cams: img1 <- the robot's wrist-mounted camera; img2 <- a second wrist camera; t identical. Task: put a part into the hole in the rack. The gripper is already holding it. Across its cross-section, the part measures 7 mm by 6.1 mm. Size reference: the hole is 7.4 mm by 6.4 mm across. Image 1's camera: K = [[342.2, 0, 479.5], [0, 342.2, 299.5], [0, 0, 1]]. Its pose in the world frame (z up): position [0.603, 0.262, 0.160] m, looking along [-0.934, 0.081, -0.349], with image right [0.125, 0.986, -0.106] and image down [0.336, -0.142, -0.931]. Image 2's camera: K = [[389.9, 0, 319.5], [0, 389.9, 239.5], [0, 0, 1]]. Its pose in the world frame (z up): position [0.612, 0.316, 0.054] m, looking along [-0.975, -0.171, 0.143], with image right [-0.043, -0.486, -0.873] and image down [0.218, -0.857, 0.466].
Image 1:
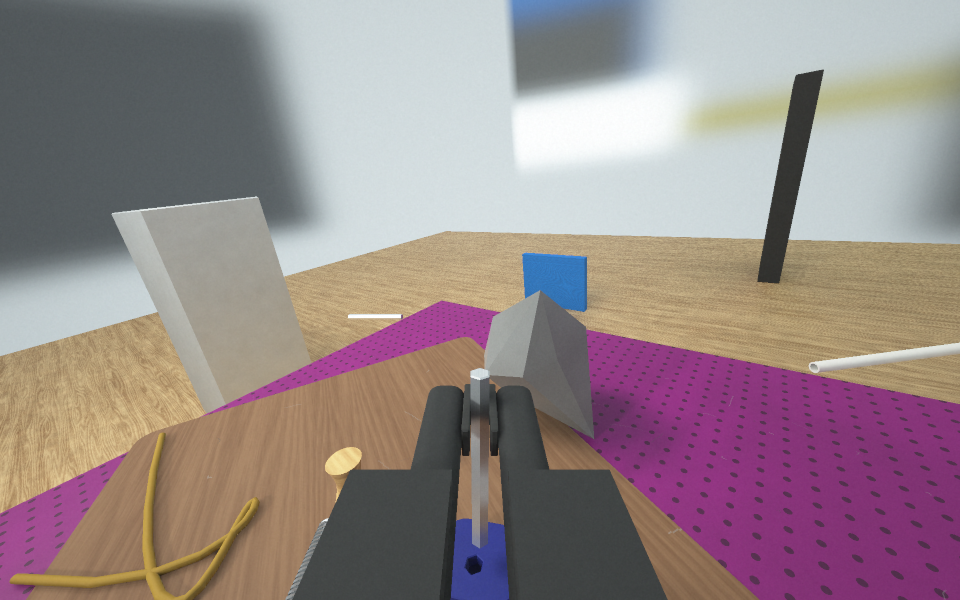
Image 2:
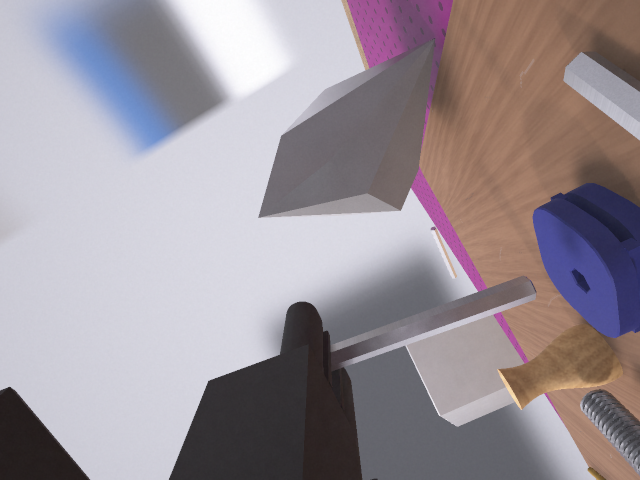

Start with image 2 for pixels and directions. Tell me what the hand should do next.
Swing the part's tail end 6° down in the image and 3° away from the camera, pivoting on its leading end. Twist it 15° clockwise, as seen from its tail end. Shift the part 3.7 mm down in the image and 1.0 mm away from the camera. Then slide it straight in.
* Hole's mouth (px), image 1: (474, 564)
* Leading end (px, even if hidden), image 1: (479, 540)
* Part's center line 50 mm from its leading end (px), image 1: (479, 436)
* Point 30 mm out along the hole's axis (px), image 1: (465, 510)
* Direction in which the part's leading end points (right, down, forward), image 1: [0.00, 0.94, 0.33]
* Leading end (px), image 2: (530, 286)
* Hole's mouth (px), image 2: (579, 280)
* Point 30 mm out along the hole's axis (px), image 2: (474, 329)
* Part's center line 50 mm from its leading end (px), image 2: (358, 348)
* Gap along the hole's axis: 11.6 mm
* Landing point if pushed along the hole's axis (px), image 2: (572, 267)
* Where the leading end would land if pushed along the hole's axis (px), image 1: (483, 559)
